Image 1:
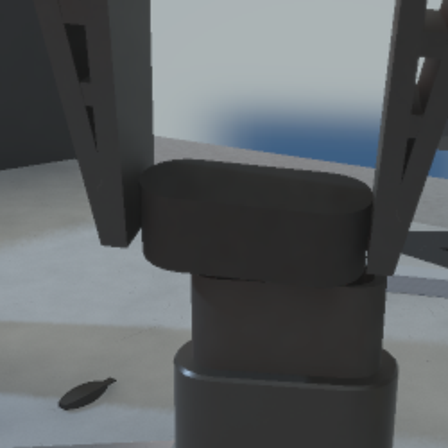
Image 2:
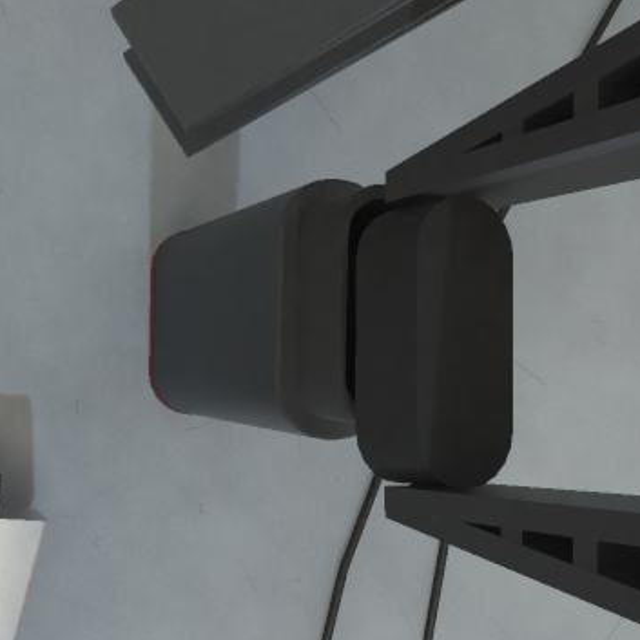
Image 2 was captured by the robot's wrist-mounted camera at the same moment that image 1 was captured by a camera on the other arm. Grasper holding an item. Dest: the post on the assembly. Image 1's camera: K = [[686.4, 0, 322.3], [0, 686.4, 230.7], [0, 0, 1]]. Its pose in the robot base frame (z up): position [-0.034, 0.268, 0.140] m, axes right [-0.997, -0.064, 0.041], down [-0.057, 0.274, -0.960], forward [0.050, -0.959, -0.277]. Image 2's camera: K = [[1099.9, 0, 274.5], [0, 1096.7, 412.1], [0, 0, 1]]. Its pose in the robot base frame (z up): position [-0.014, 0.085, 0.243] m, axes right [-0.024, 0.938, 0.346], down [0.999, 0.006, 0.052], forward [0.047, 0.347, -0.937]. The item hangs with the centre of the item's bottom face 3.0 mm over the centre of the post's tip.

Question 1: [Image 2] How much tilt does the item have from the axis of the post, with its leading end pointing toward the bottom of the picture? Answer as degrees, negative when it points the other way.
2
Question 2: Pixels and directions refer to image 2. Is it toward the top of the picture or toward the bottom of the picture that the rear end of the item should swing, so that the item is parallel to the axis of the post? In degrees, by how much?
down, 2°
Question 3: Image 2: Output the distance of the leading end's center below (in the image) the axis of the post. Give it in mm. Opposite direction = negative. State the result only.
6.1
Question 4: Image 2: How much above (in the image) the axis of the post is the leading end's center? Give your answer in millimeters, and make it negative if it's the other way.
-6.1
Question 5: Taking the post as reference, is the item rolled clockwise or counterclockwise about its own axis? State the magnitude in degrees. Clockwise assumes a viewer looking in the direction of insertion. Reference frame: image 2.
0°
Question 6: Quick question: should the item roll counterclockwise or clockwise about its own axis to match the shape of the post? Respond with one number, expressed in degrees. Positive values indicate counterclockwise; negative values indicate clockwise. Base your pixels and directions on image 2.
0
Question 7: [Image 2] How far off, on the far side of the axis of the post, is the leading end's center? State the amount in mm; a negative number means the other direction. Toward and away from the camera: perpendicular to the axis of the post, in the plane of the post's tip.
1.3
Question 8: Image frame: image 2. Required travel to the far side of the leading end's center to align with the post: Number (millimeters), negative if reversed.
-1.3
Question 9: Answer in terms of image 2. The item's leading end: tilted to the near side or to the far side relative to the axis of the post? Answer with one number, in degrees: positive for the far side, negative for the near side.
-12
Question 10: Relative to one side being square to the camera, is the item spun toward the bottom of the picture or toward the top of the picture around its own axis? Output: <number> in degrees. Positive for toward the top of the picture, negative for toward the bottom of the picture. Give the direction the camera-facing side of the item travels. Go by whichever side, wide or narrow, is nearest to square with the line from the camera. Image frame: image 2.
5
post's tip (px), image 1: [289, 270]
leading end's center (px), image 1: [254, 255]
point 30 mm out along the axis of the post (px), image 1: [294, 99]
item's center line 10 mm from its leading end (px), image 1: [256, 204]
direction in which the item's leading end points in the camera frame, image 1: [-0.08, 0.88, 0.46]
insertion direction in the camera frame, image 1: [-0.04, 0.96, 0.28]
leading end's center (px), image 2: [402, 347]
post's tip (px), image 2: [383, 305]
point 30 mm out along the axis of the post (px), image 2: [494, 296]
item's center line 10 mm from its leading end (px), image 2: [448, 343]
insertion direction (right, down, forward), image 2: [-0.35, -0.05, 0.94]
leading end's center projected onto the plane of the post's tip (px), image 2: [392, 347]
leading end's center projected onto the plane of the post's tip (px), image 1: [254, 271]
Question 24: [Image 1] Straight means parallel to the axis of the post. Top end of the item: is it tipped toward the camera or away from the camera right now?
toward
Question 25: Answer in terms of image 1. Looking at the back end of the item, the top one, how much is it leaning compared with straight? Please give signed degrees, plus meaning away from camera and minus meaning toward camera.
-12°
